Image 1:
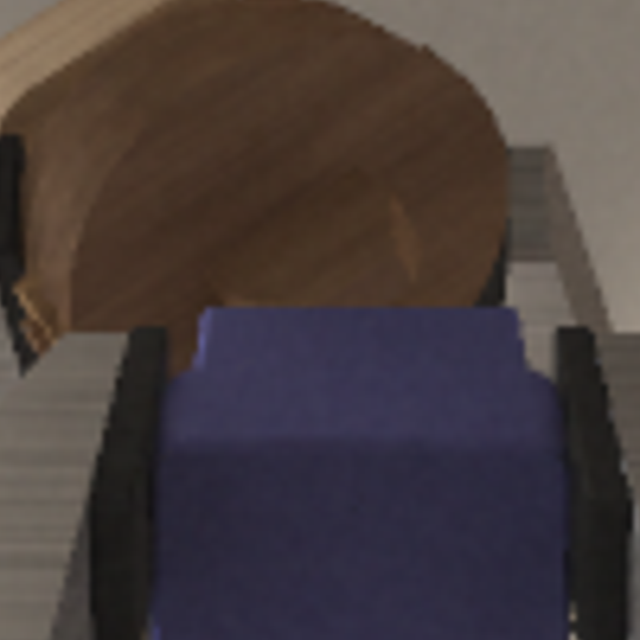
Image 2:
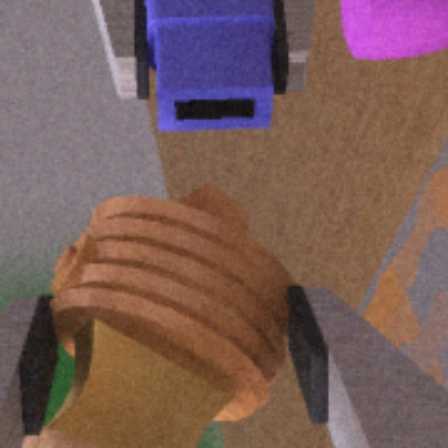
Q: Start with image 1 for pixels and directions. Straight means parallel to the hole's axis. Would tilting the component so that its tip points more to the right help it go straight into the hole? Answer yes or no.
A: no
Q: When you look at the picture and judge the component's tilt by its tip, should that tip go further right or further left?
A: The tip should go further left.
